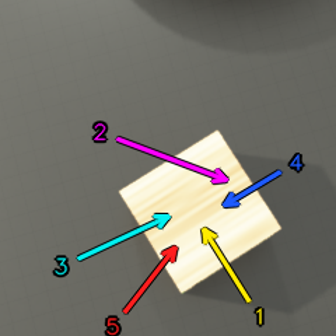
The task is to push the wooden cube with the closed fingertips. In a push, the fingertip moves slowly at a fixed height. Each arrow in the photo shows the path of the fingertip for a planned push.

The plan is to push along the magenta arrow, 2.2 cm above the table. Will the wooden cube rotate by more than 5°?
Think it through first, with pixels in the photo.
The push goes from [118, 139] to [225, 179].
In the photo, it goes mostly right.
The center of mass is at [199, 215].
The push's line passes above the center of mass.
Pushing right, above the center of mass, turns it clockwise.
Answer: Yes.
